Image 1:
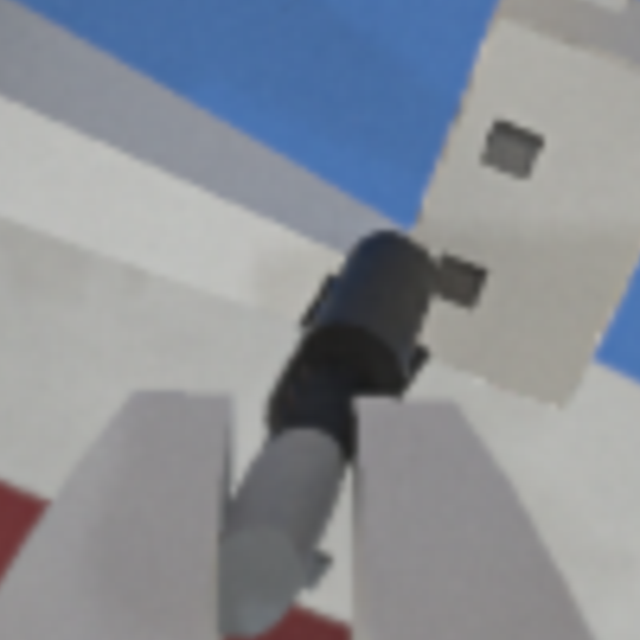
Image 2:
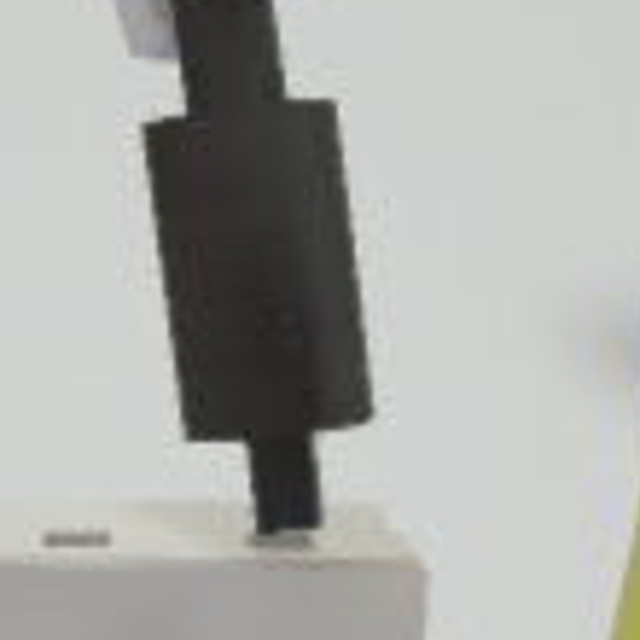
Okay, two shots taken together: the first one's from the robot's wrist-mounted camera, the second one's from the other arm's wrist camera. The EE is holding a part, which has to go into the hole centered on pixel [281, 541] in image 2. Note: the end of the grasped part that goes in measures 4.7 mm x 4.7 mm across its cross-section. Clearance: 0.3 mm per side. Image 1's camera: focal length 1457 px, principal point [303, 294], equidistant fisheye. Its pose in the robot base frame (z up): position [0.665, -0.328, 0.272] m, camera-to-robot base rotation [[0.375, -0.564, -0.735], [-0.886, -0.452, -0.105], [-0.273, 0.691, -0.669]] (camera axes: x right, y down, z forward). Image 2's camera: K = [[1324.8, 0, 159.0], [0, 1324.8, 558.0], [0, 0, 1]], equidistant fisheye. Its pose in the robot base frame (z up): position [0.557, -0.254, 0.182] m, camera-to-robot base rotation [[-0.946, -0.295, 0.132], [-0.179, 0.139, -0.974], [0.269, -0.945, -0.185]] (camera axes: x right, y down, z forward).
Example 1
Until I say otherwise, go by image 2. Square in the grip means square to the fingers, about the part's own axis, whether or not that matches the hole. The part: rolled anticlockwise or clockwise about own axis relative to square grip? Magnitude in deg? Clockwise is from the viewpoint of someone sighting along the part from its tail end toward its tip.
Can't tell exactly from this view: somewhere between 46° clockwise and 13° clockwise. I'd look again from closer, or from another side.

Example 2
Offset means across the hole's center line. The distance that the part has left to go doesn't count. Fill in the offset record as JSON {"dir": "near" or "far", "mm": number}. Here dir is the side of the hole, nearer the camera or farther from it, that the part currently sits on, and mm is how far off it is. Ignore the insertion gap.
{"dir": "near", "mm": 6.9}

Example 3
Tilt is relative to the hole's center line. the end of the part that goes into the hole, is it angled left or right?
right

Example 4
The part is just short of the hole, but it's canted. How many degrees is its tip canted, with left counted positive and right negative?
-8°

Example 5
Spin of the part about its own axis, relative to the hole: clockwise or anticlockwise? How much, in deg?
Hard to tell from this view: somewhere between 32° clockwise and 1° anticlockwise. A closer look or another angle would help.
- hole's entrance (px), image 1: [457, 281]
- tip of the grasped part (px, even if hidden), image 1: [389, 270]
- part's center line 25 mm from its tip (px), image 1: [343, 371]
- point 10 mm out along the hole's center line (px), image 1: [440, 331]
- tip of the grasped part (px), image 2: [291, 525]
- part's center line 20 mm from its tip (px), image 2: [256, 251]
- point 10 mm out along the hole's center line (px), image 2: [285, 414]
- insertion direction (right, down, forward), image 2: [-0.01, 0.97, 0.24]
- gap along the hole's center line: 2.8 mm
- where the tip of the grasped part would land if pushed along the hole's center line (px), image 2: [290, 562]
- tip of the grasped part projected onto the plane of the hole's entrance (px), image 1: [394, 257]

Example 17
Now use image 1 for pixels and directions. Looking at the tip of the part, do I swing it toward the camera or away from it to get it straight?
Toward
